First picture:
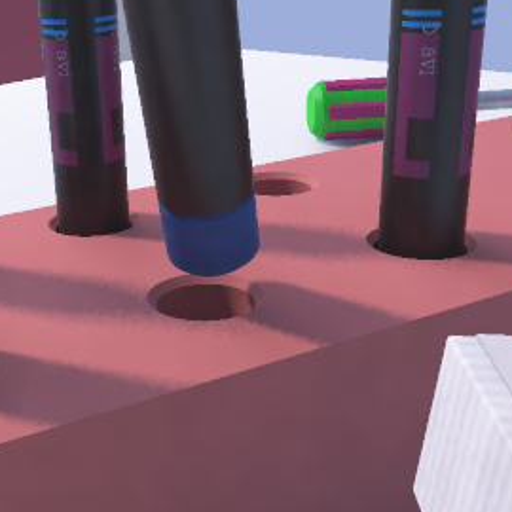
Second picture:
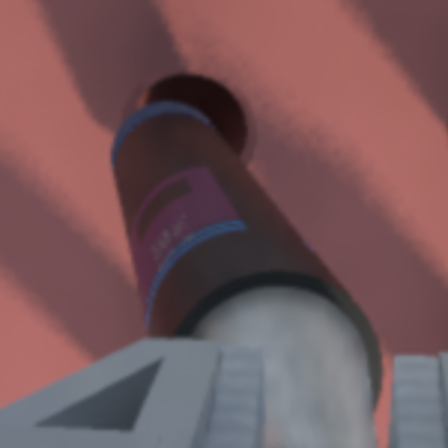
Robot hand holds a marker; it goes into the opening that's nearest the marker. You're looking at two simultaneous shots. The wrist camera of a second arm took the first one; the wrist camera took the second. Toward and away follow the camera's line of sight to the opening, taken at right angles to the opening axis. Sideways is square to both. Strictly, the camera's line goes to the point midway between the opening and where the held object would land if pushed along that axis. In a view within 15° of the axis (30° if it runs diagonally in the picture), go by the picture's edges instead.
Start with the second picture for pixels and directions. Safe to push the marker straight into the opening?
No. Tilt the marker's back end 8° to the left and 15° away from the viewer, pivoting on its leading end. Shift the marker 0.17 cm to the right and 0.16 cm toward the viewer. Then push it straight in.
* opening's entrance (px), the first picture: (205, 295)
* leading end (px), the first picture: (213, 251)
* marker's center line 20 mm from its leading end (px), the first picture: (198, 138)
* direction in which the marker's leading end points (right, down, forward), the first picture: [0.18, 0.78, 0.60]
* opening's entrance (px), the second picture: (188, 132)
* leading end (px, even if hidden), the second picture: (166, 156)
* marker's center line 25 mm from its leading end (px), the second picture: (183, 192)
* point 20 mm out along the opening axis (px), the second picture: (168, 190)
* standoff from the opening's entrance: 0.66 cm
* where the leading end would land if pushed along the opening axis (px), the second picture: (172, 138)
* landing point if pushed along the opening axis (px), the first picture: (214, 290)
